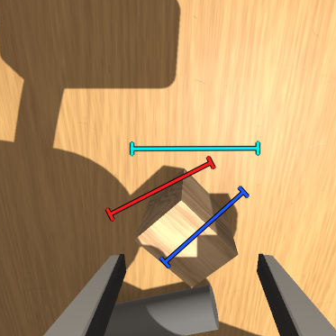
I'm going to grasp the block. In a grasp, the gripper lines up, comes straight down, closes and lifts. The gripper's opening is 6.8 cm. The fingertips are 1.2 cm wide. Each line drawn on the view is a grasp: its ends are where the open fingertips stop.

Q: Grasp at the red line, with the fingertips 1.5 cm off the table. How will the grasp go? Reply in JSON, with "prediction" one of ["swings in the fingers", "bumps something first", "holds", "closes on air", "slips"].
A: {"prediction": "slips"}
